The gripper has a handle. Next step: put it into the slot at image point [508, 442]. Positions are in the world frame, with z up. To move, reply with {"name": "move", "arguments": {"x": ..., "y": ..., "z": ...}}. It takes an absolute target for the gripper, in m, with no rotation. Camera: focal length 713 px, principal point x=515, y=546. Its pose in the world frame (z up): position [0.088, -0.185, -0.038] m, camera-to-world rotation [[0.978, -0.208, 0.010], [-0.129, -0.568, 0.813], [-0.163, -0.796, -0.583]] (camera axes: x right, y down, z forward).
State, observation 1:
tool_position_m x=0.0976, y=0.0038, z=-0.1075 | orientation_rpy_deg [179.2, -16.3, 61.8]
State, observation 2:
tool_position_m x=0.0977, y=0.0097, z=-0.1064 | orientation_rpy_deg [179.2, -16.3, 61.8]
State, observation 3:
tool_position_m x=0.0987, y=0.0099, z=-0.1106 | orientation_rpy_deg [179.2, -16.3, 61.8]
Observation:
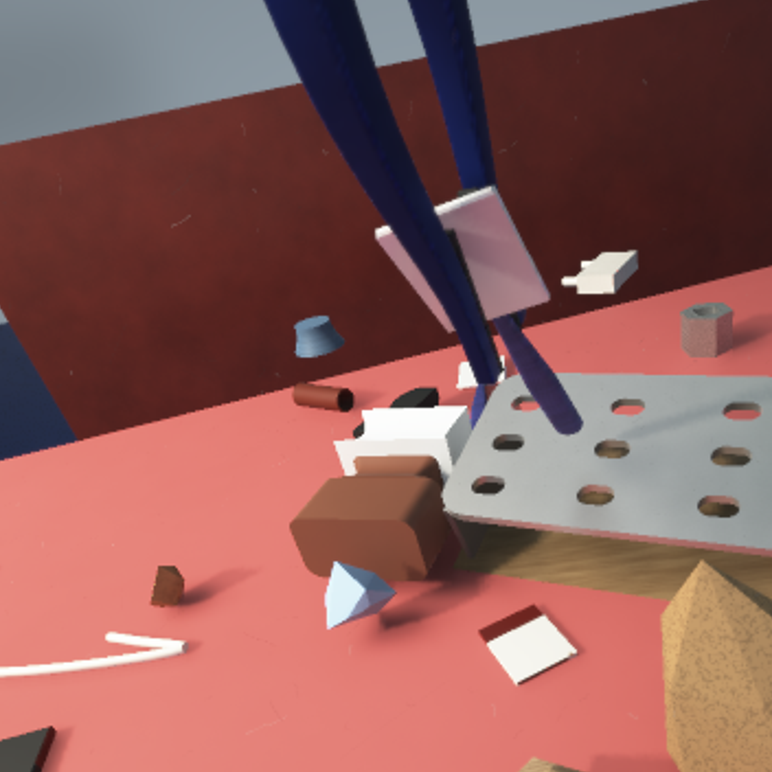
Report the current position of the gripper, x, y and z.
x=0.0987, y=0.0099, z=-0.1106
